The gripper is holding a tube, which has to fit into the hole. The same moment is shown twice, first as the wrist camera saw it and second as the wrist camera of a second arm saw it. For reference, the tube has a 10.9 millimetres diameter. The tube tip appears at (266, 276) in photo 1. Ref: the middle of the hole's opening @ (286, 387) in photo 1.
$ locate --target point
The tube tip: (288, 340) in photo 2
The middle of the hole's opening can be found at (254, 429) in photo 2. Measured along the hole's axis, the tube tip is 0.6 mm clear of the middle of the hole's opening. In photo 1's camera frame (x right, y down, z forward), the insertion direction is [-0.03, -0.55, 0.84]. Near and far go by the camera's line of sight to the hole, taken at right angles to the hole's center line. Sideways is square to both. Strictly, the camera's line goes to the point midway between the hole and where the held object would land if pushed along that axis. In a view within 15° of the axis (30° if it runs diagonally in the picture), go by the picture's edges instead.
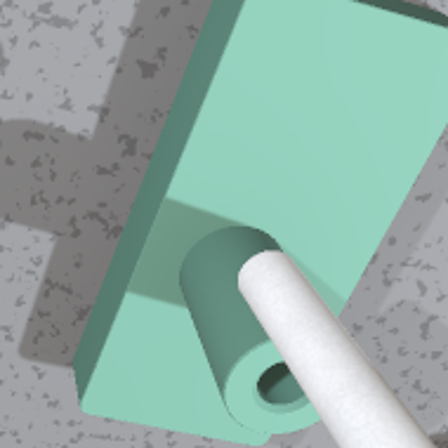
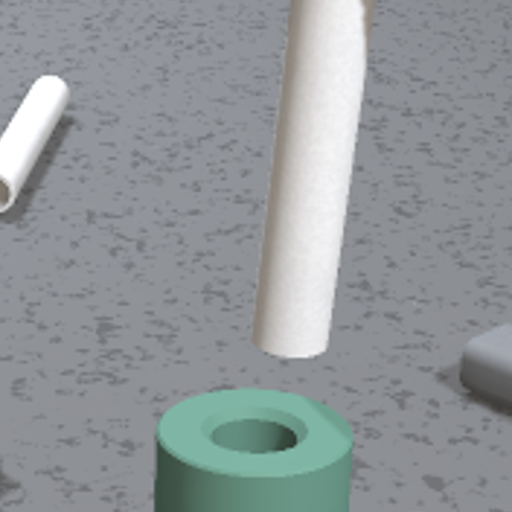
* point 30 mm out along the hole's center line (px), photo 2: (263, 209)
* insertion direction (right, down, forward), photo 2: [-0.02, 0.89, 0.46]
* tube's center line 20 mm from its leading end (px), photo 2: (305, 207)
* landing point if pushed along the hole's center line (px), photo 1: (265, 274)
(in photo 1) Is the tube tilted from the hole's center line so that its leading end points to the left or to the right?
left
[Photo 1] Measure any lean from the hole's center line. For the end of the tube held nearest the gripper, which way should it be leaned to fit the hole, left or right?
left
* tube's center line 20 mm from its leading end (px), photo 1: (309, 337)
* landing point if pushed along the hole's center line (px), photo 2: (288, 344)
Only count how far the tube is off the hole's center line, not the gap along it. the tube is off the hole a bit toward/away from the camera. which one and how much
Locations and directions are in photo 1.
toward, 27.3 mm
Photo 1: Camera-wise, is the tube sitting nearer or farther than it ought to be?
nearer
